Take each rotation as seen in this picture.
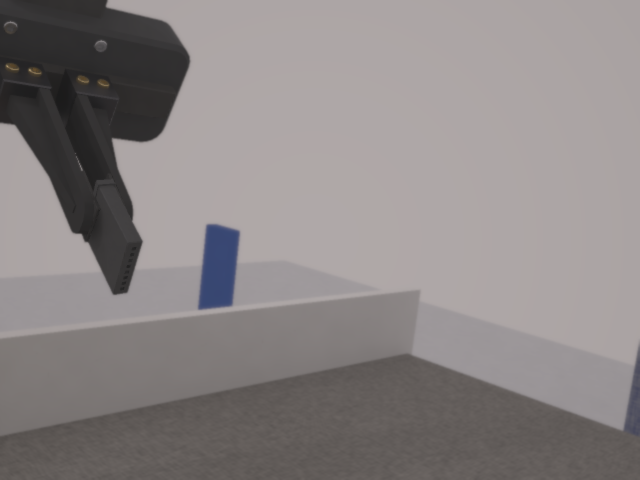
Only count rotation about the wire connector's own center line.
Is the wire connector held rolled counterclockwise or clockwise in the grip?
Counterclockwise
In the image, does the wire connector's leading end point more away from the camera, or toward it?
Toward
